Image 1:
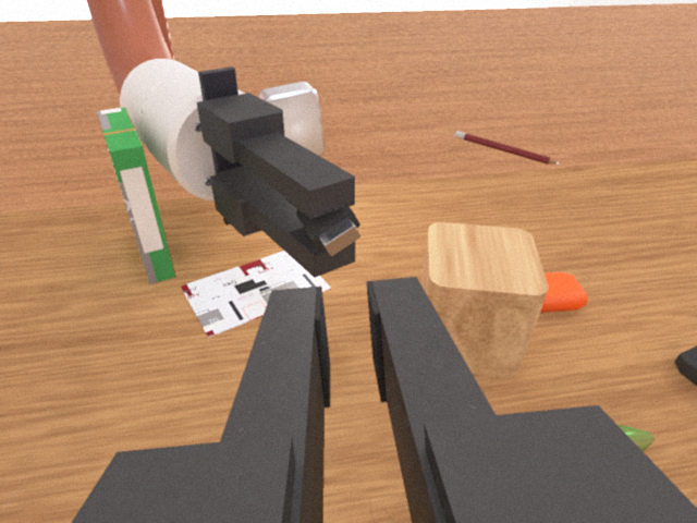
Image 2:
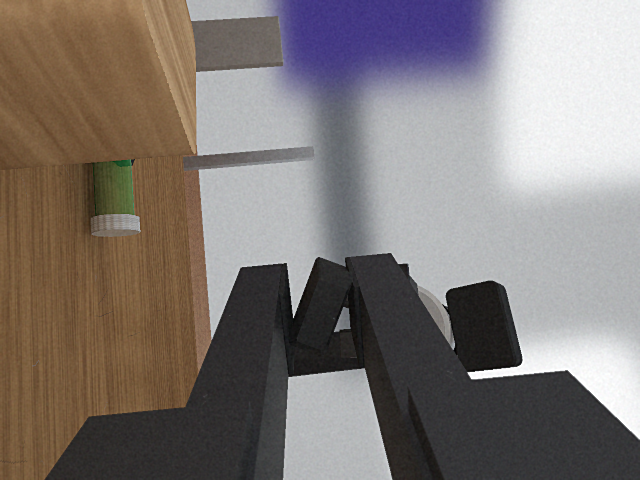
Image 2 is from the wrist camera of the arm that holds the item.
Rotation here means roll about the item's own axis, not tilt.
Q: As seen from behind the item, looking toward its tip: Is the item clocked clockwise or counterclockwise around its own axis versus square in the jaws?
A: clockwise
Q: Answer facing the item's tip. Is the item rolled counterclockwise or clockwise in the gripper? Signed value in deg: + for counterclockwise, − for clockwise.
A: 26
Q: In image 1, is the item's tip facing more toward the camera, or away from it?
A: toward
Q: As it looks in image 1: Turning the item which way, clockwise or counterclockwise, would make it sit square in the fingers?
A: clockwise
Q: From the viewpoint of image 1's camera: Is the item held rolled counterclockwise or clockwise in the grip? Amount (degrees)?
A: 26° counterclockwise
